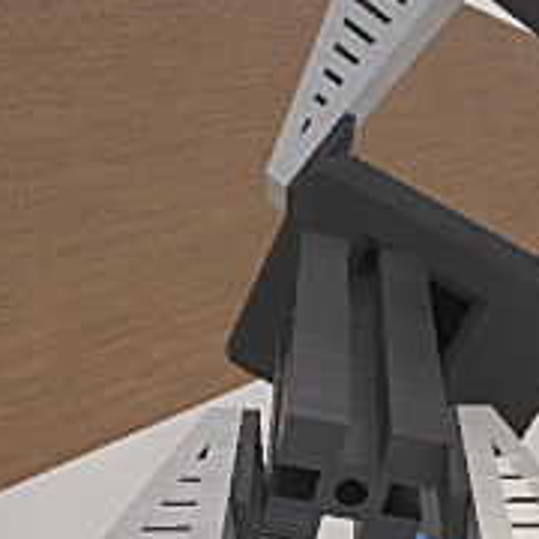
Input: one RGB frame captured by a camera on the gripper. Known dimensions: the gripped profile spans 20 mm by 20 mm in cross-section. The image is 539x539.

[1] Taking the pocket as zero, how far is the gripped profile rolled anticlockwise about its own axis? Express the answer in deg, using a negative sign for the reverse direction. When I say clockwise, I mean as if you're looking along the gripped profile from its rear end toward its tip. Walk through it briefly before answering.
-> Across its tip, its midline runs from x=289, y=286 to x=407, y=310
Matched to the pocket, that would run from x=293, y=275 to x=403, y=321
So it's rolled about 12° anticlockwise
=> 12
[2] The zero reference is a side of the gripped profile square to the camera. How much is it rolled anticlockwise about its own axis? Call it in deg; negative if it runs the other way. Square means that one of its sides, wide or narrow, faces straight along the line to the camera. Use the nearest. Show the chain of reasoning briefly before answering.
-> Across its tip, its midline runs from x=289, y=286 to x=407, y=310
Square to the camera, that would run from x=288, y=299 to x=410, y=298
So it's rolled about 14° clockwise
=> -14
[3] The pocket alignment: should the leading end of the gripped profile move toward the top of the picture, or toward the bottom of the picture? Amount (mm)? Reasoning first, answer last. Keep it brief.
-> Tip at x=349, y=298, pocket at x=391, y=328
Gap along the axis ≈ 5.0 mm
Pushed straight in, it lands at x=354, y=292
Its miss has a component of 34.5 px toward the top of the picture
Scale that way ≈ 5.84 px/mm
Offset = 34.5 / 5.84 = 5.9 mm
=> Down, 5.9 mm
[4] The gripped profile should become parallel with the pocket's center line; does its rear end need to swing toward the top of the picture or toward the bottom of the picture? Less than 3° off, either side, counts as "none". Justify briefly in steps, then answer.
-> Tip at x=349, y=298
50 mm back along its center line: x=351, y=492
If it were straight, that would be at x=274, y=379
The difference has a component of 117.4 px toward the bottom of the picture
At about 7.82 px/mm, that's 117.4 / 7.82 = 15.0 mm
Its rear end leans asin(15.0 / 50) = 17° that way, so its tip points toward the top of the picture
=> Up
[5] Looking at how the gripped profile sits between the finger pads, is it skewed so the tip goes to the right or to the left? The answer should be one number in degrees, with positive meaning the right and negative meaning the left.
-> 0
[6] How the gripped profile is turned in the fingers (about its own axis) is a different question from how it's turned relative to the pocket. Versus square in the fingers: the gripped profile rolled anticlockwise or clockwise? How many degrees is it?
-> Clockwise, 14°
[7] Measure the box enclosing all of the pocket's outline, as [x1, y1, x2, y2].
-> [313, 246, 473, 406]
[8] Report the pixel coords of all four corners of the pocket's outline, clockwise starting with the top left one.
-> x=365, y=246, x=473, y=305, x=416, y=406, x=313, y=351
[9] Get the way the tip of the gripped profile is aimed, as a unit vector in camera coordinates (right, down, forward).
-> [-0.02, -0.62, 0.78]
